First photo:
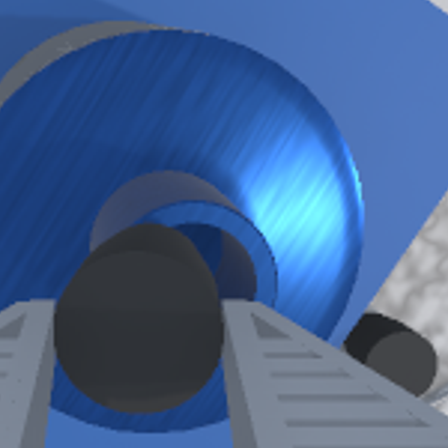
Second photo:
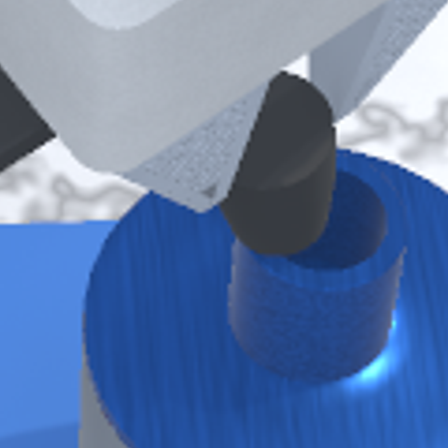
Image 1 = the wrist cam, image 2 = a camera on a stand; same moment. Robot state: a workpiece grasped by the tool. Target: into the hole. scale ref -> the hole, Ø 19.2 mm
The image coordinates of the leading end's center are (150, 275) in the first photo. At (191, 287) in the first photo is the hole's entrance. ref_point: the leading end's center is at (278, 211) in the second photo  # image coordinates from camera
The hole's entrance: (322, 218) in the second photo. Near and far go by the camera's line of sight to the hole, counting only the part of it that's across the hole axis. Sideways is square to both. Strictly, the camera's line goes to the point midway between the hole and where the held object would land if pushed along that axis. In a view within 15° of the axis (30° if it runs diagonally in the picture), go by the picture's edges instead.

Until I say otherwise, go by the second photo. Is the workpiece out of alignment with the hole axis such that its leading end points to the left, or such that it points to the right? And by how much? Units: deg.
Right, 7.3 degrees

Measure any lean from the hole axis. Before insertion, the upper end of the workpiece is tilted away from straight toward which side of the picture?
Left

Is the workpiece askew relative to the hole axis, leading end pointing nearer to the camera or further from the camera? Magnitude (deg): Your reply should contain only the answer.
Further, 8.0 degrees

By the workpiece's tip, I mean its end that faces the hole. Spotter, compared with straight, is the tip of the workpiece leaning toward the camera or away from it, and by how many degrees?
Away from the camera, 8.0°

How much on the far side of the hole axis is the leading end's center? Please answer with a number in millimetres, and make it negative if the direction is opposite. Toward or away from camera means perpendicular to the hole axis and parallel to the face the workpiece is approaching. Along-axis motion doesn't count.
-2.4
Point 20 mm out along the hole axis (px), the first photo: (218, 333)
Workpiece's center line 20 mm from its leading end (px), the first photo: (140, 322)
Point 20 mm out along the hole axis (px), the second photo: (333, 137)
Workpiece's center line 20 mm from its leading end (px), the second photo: (267, 143)
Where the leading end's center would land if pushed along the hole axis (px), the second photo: (276, 225)
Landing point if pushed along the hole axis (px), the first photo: (146, 269)
